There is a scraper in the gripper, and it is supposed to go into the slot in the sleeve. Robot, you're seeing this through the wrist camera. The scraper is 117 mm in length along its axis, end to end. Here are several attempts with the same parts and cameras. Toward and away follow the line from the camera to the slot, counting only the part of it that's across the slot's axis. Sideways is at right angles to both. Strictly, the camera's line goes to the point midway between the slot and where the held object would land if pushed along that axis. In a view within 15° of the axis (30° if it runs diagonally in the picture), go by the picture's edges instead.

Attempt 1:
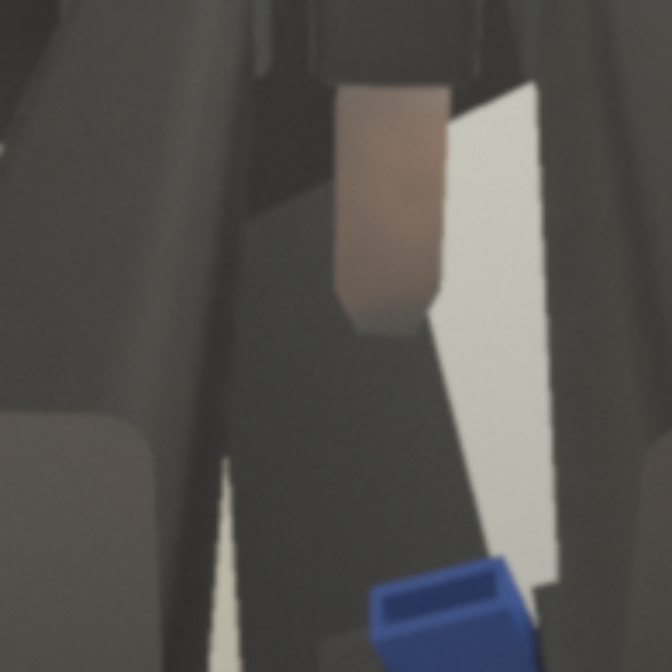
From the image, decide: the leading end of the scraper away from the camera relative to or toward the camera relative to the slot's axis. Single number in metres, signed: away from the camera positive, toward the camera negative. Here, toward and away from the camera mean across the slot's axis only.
0.0124

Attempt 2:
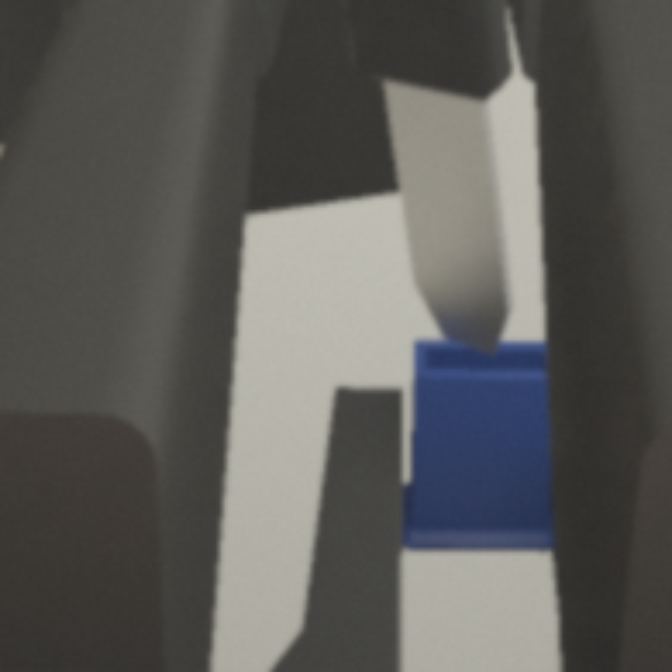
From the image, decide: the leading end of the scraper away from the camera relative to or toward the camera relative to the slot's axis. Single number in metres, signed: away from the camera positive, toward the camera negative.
-0.0004

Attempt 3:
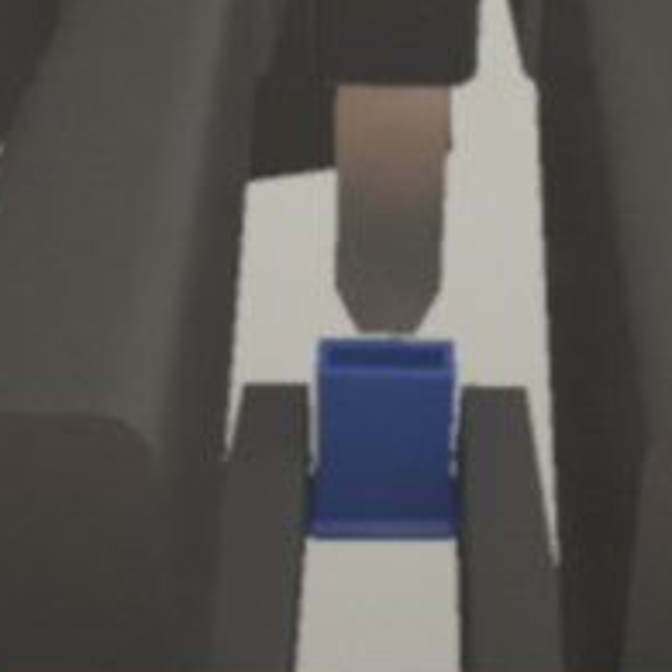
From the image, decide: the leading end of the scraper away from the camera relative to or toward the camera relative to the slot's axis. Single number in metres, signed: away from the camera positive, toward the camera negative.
0.0000
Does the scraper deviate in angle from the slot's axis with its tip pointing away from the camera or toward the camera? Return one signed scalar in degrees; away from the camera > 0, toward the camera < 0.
0

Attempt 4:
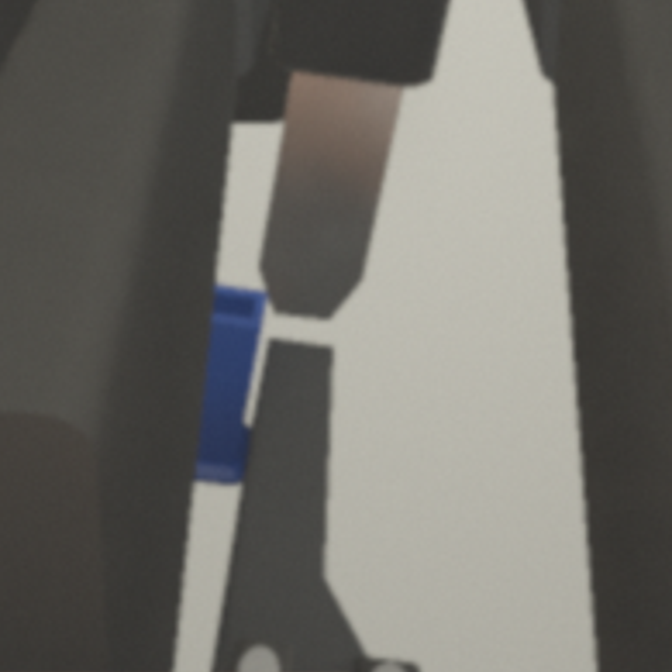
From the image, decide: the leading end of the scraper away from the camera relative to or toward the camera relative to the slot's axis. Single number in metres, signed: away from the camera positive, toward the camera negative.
-0.0008
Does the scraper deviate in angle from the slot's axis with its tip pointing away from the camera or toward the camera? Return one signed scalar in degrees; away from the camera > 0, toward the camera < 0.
0

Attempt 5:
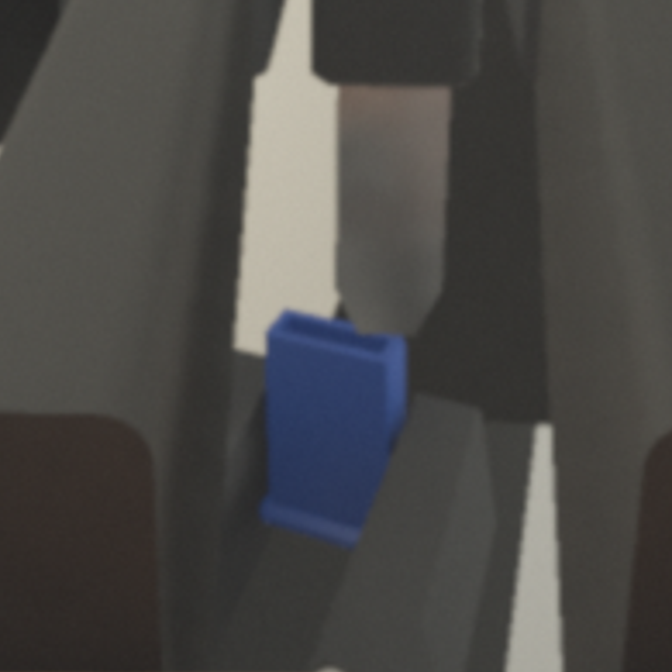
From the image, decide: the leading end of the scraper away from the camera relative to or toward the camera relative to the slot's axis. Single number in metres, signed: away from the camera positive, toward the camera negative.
-0.0052
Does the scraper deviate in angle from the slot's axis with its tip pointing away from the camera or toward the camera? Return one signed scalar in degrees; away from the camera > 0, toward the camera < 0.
12

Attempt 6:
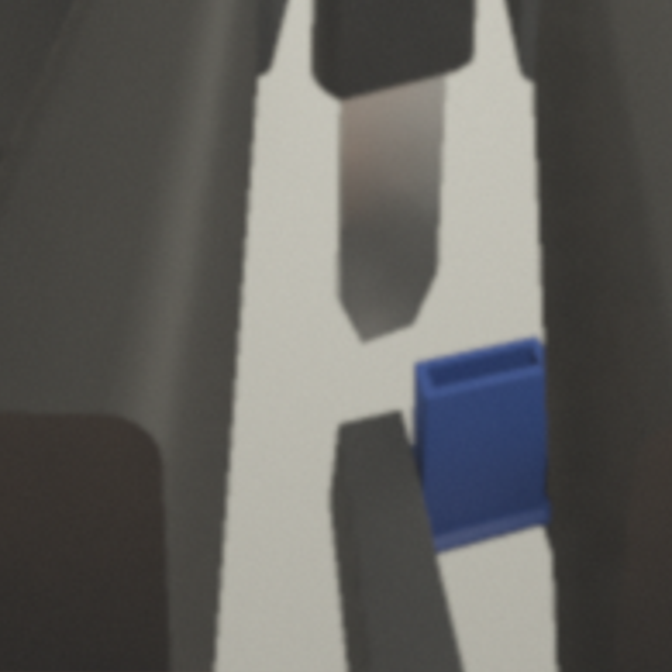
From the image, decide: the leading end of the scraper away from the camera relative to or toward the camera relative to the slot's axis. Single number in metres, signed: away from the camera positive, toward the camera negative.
-0.0051
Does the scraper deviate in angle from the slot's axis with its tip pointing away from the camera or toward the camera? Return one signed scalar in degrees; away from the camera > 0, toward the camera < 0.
0
